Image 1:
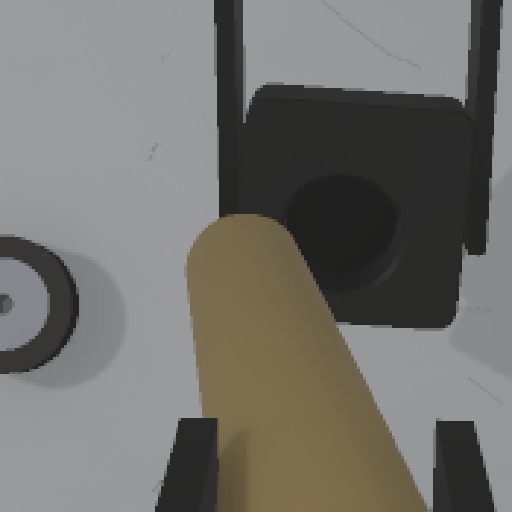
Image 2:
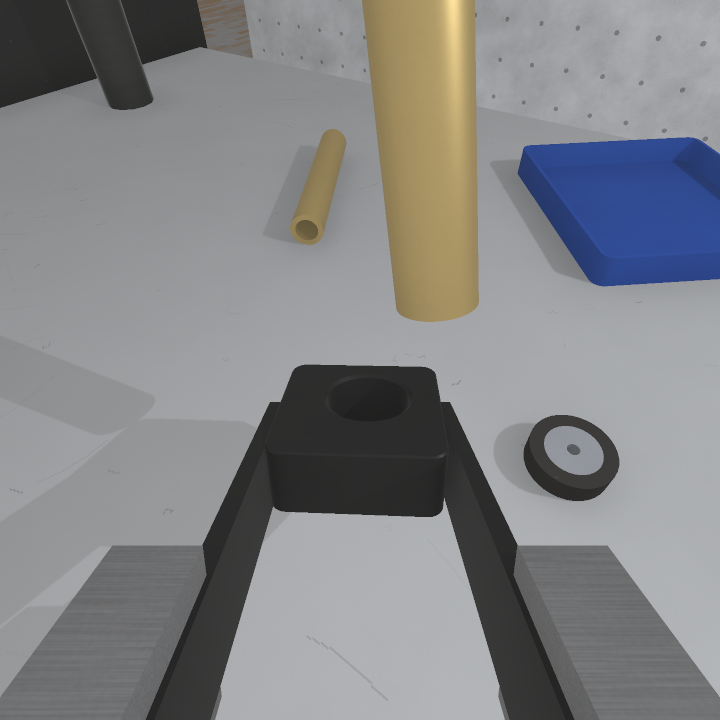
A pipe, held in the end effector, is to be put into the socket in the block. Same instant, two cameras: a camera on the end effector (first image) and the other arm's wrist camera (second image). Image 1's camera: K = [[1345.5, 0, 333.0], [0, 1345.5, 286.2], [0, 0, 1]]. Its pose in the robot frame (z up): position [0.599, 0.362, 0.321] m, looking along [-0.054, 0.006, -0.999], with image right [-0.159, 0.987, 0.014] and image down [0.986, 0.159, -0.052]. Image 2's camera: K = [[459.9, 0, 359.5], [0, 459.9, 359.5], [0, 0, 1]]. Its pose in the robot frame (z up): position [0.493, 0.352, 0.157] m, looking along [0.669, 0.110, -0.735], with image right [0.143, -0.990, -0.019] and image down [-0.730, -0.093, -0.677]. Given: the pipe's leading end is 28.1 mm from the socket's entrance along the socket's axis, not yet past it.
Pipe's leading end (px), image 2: (436, 303)
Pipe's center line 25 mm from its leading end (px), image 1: (255, 305)
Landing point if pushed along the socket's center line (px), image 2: (430, 396)

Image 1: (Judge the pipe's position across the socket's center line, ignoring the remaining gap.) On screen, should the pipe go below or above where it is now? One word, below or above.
below

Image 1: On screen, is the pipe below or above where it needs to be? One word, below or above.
above

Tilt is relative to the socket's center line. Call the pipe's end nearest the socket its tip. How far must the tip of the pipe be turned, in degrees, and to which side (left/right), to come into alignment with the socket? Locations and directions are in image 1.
8 degrees, right

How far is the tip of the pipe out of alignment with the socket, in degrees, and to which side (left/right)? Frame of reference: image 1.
8 degrees, left
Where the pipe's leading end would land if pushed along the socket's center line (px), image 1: (253, 231)
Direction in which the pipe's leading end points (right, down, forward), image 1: [-0.13, -0.24, 0.96]
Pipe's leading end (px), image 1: (244, 270)
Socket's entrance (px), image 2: (368, 395)
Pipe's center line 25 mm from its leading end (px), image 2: (430, 204)
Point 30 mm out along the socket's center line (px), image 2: (368, 296)
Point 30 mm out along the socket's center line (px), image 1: (342, 278)

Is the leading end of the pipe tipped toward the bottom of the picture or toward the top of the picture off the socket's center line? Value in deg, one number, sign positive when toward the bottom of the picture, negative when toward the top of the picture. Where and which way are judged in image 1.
3

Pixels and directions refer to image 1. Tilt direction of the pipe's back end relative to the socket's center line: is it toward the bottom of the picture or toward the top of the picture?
Up
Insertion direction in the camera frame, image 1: [0.00, -0.29, 0.96]
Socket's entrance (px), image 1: (341, 235)
